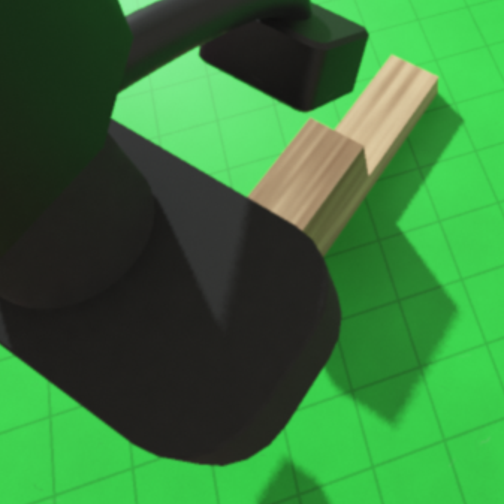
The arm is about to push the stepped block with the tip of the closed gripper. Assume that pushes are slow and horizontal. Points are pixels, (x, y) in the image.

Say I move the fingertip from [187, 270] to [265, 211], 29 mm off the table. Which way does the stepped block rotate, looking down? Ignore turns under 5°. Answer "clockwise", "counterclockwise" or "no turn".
no turn
